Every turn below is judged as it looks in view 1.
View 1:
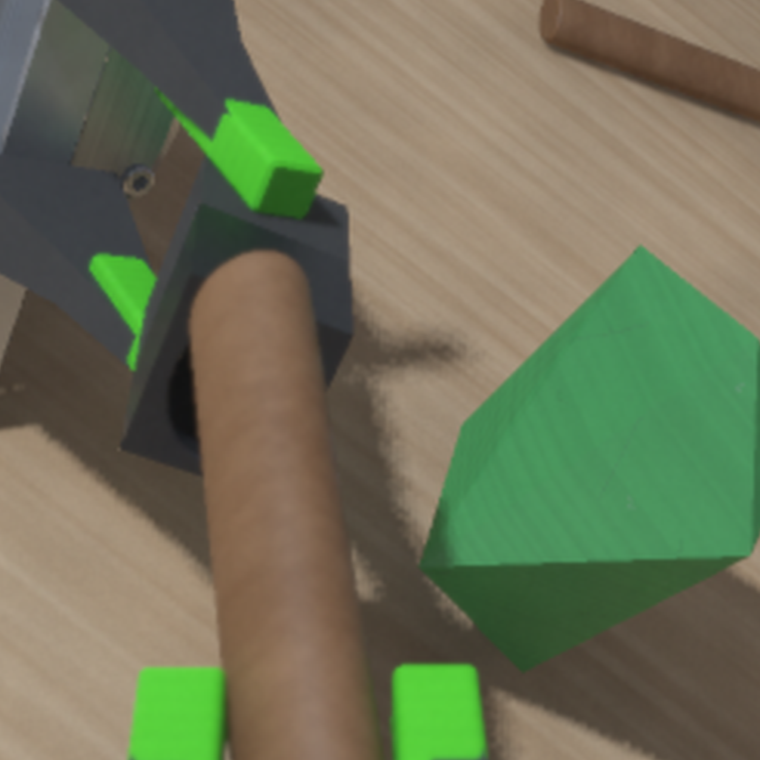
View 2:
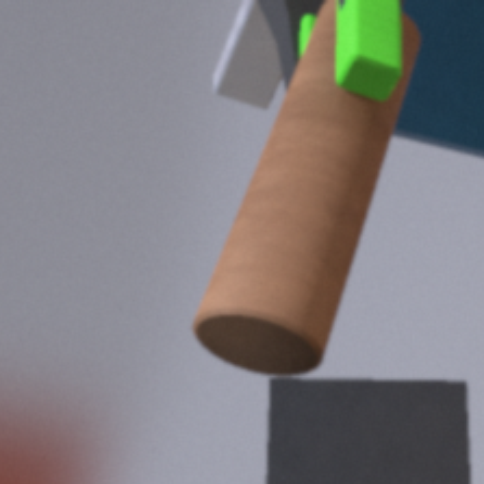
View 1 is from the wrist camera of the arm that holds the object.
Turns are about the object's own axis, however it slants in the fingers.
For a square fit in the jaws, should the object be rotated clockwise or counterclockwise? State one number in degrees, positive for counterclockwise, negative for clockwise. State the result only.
19
